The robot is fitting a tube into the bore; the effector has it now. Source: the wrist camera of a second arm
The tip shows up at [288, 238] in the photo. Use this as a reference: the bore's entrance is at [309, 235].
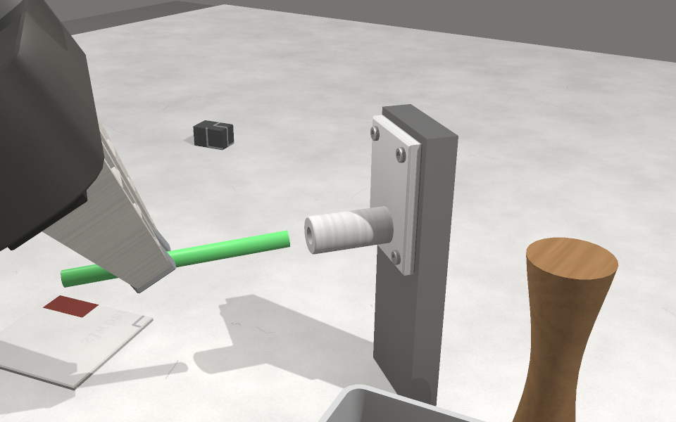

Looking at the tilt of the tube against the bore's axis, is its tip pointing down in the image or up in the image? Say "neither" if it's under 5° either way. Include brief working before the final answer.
Tip at [288, 238]
50 mm back along its center line: [157, 262]
If it were straight, that would be at [156, 257]
The difference has a component of 4.5 px down in the image
At about 2.7 px/mm, that's 4.5 / 2.7 = 1.7 mm
Its rear end leans asin(1.7 / 50) = 2° that way, so its tip points up in the image
Final answer: neither

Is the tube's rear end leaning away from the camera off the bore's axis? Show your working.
If it were straight, the tube would be seen about 76° from end-on
It's seen about 85° from end-on
Its rear end leans 85 - 76 = 9° away from the camera, so its tip points towards the camera
Final answer: Yes

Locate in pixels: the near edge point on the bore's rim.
[311, 235]

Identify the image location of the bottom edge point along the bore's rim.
[310, 244]

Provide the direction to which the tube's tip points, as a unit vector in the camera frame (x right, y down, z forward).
[0.97, -0.17, 0.16]

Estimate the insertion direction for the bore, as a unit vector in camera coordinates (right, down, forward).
[0.94, -0.13, 0.30]

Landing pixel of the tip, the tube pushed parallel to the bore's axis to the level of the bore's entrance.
[309, 235]
